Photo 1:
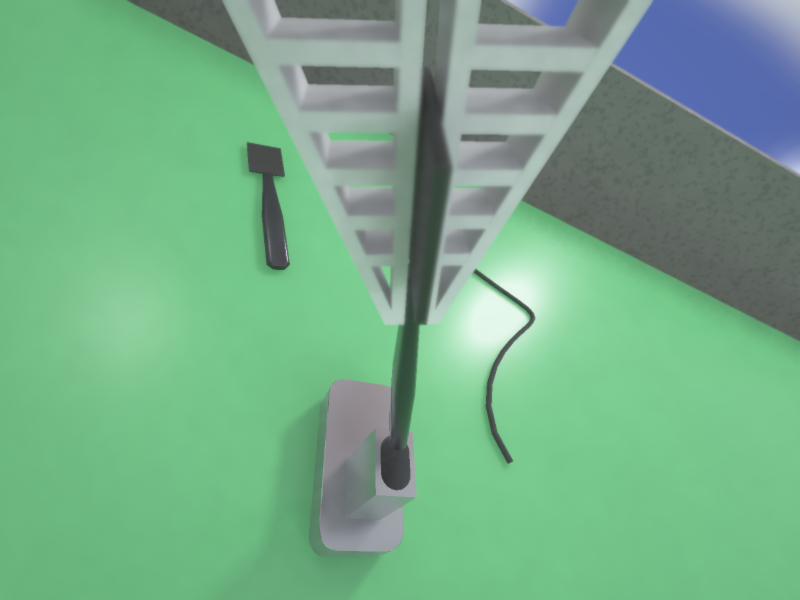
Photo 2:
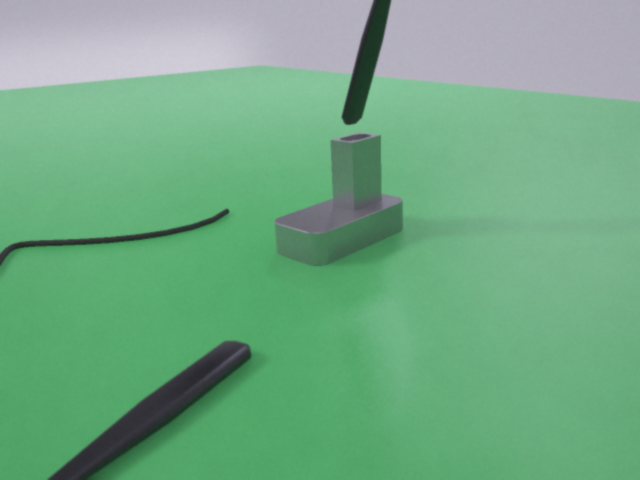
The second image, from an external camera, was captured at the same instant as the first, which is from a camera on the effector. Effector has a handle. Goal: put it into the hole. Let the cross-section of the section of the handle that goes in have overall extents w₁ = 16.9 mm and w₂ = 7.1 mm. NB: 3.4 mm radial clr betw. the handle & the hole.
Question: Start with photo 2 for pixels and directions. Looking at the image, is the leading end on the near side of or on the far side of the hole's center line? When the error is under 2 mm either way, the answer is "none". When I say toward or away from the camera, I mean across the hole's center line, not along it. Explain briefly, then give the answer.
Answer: Photo 2: leading end at (350, 123), hole at (355, 137)
Photo 1: leading end at (397, 433), hole at (395, 461)
Let g be the gap along the axis, d the offset away from photo 2's camera, and s the offset to the right in photo 2
s ≈ -3.3 mm
In photo 2 it looks 9.0 mm out along the axis: 0.98 g + 0.19 d = 9.0
In photo 1 it looks -8.3 mm across the axis (down is positive): 1.0 d + 0.05 s = -8.3
Solving: g = 10.8 mm, d = -8.1 mm
=> near side

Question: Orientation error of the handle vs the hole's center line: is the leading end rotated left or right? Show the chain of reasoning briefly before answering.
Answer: Leading end at (350, 123)
50 mm back along its center line: (370, 45)
If it were straight, that would be at (347, 40)
The difference has a component of 22.8 px right
At about 1.68 px/mm, that's 22.8 / 1.68 = 13.6 mm
Its rear end leans asin(13.6 / 50) = 16° that way, so its leading end points left
=> left

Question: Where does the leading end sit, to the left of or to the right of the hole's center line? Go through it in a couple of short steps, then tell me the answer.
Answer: Leading end at (350, 123), hole at (355, 137)
Gap along the axis ≈ 10.8 mm
Pushed straight in, it lands at (350, 140)
Its miss has a component of 5.0 px left
Scale that way ≈ 1.55 px/mm
Offset = 5.0 / 1.55 = 3.2 mm
=> left

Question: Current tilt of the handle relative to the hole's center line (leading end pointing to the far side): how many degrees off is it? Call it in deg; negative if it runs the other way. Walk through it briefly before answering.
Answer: If it were straight, the handle would be seen about 80° from end-on
It's seen about 68° from end-on
Its rear end leans 80 - 68 = 12° to the near side, so its leading end points to the far side
=> 12

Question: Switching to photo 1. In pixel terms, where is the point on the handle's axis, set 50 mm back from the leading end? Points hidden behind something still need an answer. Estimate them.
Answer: (403, 382)

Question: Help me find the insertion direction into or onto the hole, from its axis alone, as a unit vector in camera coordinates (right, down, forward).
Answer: [-0.39, 0.60, 0.70]

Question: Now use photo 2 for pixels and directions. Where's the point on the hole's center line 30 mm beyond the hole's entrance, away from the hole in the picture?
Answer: (354, 90)

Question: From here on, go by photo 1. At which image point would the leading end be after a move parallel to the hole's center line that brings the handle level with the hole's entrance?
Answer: (388, 442)
